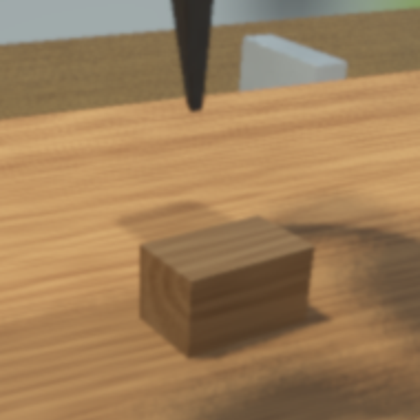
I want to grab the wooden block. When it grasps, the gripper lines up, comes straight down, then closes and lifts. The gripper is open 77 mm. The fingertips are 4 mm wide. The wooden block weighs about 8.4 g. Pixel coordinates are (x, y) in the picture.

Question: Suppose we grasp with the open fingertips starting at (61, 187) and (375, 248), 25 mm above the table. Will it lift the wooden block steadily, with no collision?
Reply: No.
